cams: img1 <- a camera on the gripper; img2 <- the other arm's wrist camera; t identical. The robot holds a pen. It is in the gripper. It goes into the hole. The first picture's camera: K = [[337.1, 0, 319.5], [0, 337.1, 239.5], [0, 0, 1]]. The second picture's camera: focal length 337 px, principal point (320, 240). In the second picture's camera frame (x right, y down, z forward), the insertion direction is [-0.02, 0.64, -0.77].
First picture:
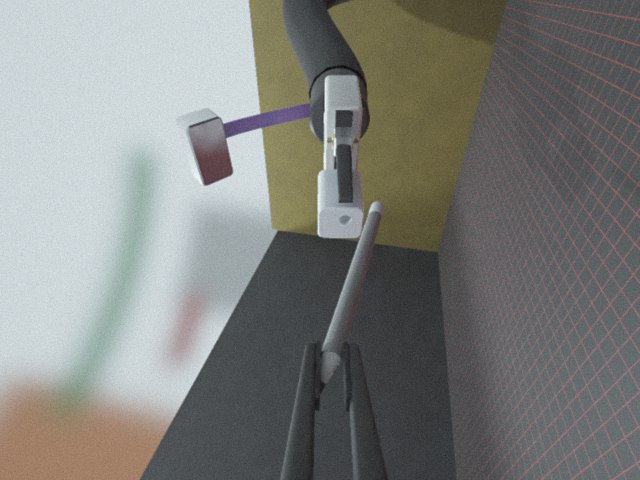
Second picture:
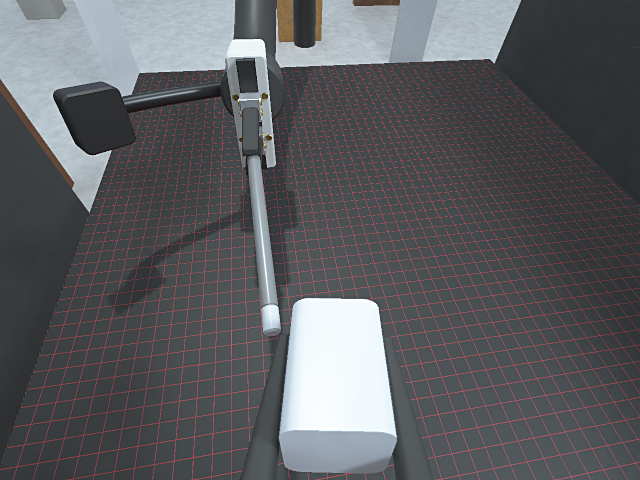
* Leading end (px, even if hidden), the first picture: (377, 206)
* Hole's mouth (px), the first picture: (345, 219)
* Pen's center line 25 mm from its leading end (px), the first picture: (371, 227)
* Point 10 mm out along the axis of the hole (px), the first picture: (345, 230)
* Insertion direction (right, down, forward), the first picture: [0.01, -0.74, 0.67]
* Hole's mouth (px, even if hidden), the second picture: (323, 329)
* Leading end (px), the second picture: (272, 333)
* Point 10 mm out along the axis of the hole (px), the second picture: (323, 309)
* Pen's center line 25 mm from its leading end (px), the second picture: (267, 285)
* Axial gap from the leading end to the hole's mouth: 11 mm
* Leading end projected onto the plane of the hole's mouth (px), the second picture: (269, 355)
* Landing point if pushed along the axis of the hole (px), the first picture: (376, 195)

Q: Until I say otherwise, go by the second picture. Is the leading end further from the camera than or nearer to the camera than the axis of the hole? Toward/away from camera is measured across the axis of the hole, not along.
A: Further

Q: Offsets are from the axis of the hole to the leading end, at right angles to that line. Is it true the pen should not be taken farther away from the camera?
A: Yes

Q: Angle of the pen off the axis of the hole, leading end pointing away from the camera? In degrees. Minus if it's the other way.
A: +15

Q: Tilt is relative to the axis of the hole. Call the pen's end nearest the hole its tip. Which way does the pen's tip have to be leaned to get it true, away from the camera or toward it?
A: Toward

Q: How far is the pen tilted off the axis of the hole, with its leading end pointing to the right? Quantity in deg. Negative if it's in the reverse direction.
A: +13

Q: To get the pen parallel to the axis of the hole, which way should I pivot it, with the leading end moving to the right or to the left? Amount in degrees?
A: 13° left

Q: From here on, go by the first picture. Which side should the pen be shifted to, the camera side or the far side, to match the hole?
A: The far side, 20 mm.

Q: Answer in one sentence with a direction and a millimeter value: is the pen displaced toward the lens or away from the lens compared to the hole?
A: It is displaced 20 mm toward the lens.
